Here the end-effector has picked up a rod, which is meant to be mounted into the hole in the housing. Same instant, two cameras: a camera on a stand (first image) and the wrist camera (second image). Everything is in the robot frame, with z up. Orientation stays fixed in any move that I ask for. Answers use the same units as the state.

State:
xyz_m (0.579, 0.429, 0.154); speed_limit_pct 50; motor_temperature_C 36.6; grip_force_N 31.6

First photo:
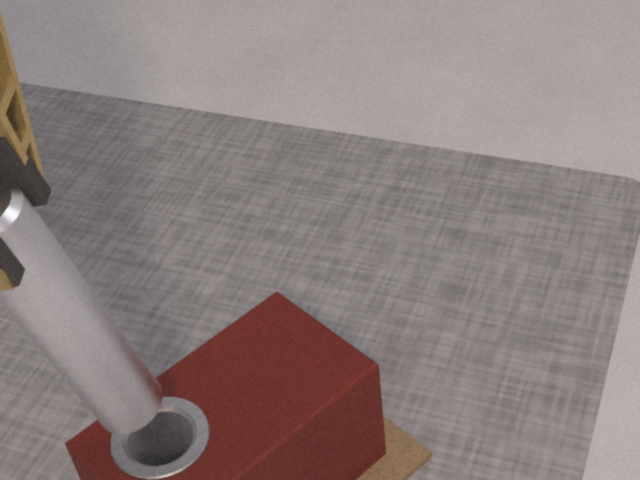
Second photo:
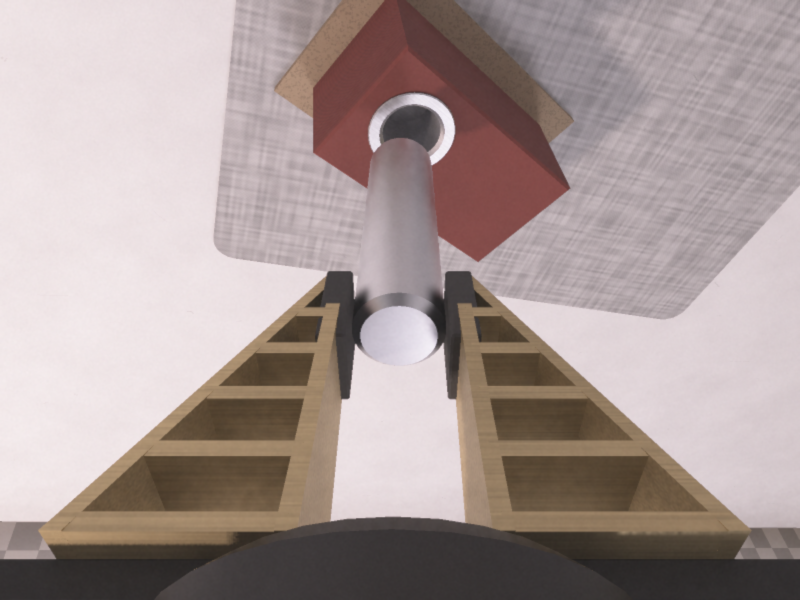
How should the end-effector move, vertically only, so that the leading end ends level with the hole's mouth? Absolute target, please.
(0.579, 0.429, 0.132)
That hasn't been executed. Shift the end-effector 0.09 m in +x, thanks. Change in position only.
(0.090, 0.000, 0.000)
